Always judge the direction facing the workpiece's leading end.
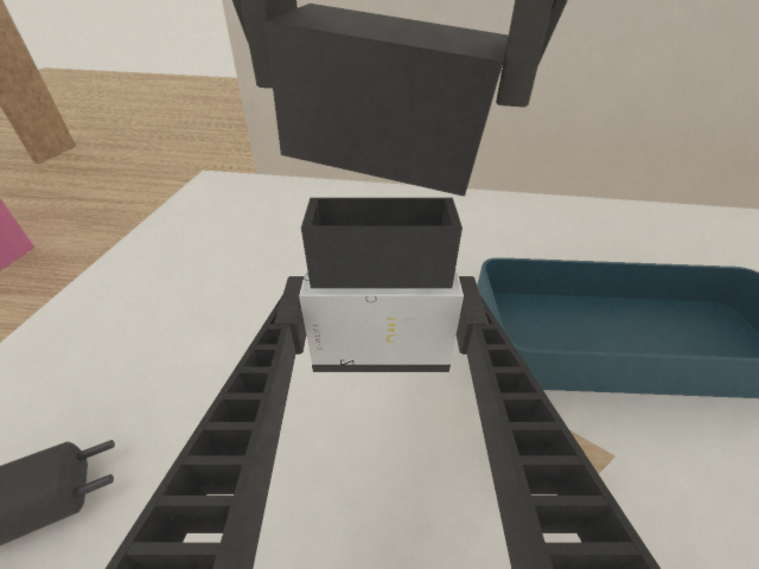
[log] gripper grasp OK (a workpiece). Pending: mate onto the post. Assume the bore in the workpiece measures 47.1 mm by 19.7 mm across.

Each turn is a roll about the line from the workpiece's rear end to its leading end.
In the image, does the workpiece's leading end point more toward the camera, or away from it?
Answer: away
